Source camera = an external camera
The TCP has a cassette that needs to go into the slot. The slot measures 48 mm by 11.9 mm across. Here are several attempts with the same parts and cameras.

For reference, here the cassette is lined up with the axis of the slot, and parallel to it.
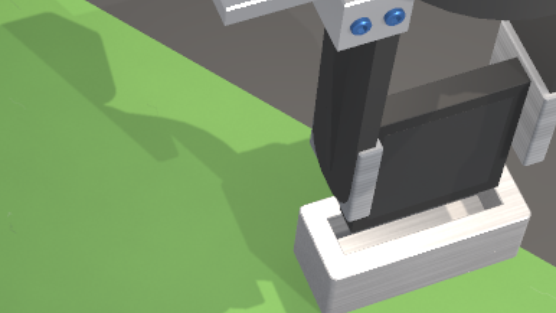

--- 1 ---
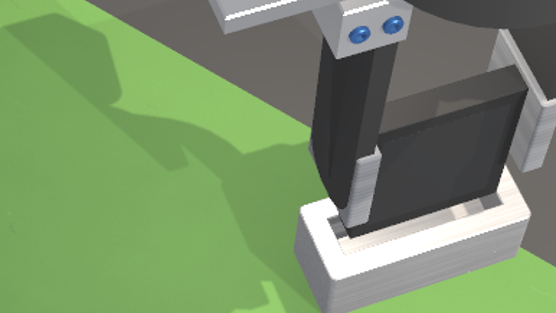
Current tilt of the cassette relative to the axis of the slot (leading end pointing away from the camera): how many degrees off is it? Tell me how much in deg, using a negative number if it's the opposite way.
0
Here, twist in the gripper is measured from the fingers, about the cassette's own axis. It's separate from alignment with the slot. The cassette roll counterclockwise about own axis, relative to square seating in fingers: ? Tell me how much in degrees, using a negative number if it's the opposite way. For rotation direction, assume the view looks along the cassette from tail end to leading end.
0

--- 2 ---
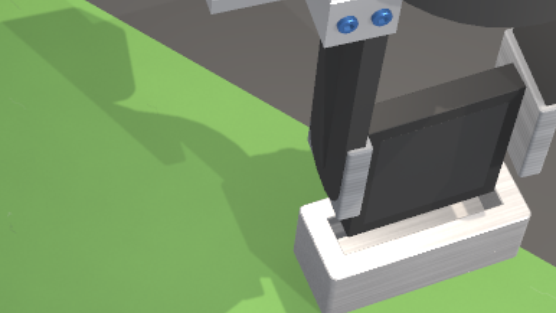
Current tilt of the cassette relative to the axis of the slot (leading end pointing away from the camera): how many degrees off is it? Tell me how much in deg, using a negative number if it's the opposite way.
0
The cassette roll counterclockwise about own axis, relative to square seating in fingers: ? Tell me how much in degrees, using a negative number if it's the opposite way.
+5
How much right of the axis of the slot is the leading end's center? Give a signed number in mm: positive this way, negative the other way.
-1

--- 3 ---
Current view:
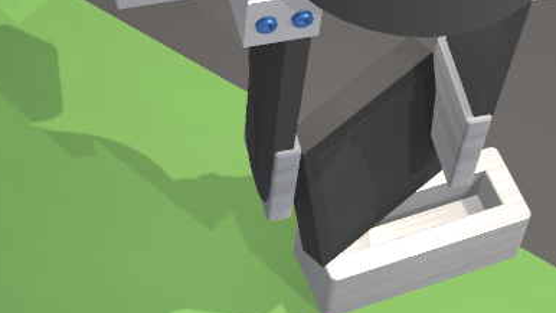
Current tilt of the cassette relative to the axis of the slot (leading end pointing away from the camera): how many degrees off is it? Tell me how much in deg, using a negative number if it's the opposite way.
-1
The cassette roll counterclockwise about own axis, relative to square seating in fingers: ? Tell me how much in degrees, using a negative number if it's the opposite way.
+27
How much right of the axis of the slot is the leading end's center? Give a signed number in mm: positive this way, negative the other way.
-11

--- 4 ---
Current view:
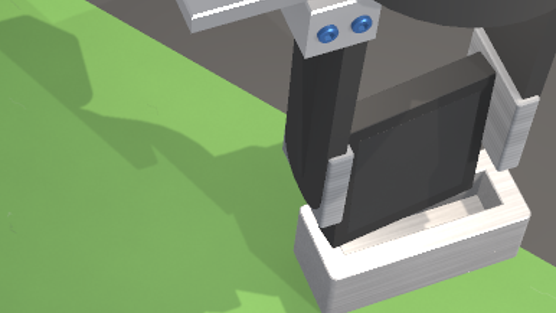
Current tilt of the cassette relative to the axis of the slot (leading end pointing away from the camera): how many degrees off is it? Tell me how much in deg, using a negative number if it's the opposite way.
-3
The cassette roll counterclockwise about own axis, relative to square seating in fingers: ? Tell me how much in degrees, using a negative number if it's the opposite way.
+6
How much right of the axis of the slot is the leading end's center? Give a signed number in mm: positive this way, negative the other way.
-6

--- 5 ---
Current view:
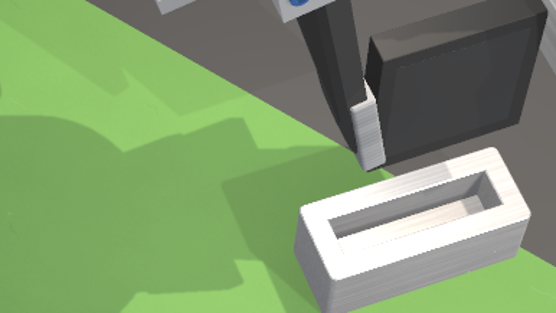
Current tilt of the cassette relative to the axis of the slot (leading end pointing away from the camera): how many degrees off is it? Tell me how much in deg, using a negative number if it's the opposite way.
+1
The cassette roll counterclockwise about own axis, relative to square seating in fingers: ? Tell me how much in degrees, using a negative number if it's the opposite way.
-2
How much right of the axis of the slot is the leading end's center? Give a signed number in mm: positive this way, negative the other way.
+1

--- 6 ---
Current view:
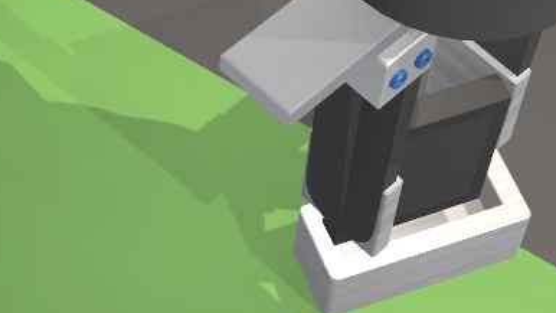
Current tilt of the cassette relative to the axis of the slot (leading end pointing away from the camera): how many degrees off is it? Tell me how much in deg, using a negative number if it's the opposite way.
+1
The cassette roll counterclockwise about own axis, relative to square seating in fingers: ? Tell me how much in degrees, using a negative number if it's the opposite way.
-23
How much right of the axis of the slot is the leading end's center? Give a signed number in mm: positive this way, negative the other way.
-4

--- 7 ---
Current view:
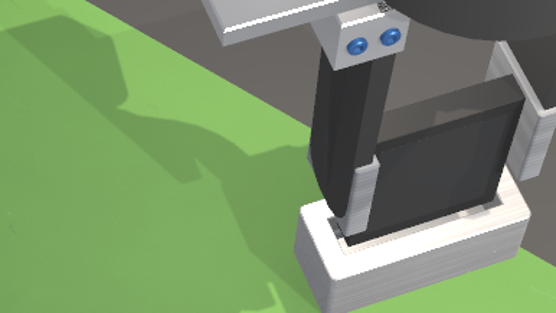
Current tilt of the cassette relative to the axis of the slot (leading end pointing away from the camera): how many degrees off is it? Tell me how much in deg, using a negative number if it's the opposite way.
0
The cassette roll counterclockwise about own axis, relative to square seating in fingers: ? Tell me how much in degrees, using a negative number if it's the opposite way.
0
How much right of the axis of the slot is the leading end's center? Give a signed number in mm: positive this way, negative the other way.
0
